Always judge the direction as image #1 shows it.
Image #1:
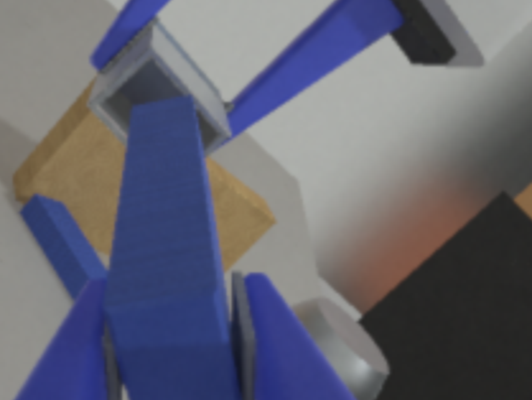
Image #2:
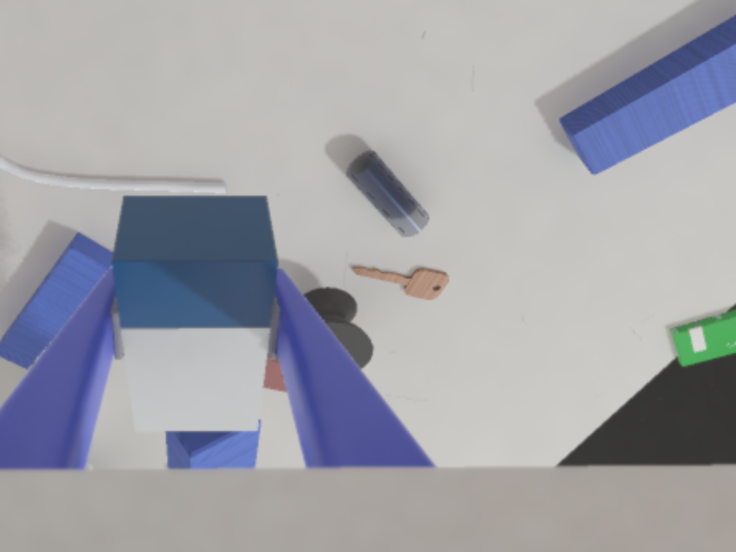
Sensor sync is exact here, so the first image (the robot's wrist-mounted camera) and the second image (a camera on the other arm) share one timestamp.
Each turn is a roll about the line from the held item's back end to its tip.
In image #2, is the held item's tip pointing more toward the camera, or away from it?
Toward
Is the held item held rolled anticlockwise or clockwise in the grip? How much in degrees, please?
10° anticlockwise
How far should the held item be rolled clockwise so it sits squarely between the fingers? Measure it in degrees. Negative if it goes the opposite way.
10
